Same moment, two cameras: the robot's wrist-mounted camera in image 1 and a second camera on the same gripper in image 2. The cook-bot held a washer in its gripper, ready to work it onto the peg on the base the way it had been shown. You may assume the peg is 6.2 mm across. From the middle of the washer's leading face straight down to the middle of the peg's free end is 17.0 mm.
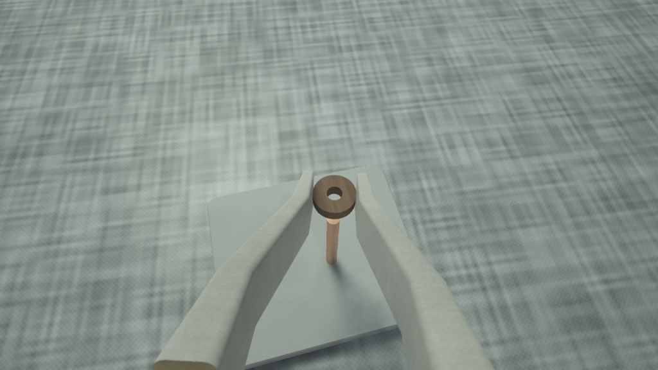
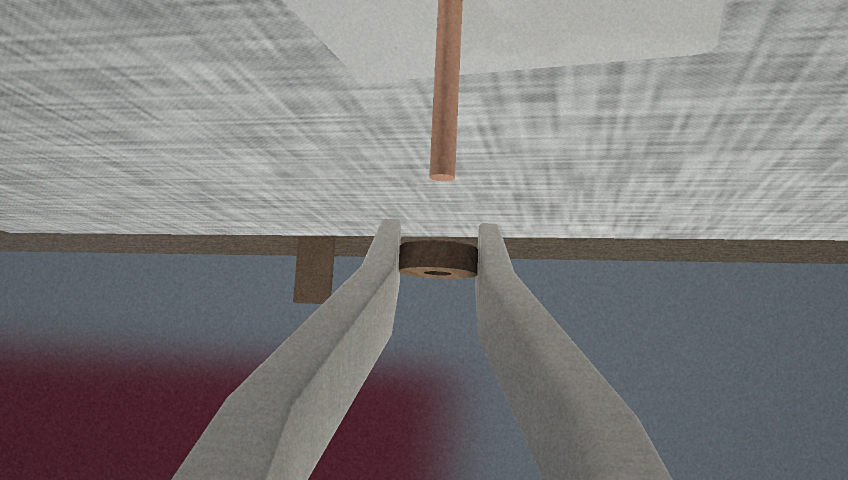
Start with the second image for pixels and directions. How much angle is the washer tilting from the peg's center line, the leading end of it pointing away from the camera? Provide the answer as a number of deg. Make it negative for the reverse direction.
0
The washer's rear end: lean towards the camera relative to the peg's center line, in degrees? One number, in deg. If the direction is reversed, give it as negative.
0
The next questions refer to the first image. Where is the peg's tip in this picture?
(333, 218)
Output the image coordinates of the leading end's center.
(334, 200)
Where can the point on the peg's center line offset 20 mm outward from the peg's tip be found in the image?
(334, 197)
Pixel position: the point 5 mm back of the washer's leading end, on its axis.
(334, 194)
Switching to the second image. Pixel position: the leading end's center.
(438, 247)
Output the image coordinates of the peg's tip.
(442, 177)
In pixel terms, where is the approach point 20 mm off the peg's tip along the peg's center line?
(438, 260)
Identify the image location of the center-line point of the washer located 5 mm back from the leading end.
(437, 268)
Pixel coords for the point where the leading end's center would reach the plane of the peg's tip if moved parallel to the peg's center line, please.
(442, 177)
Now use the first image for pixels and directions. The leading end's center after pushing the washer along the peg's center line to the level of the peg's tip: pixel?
(333, 218)
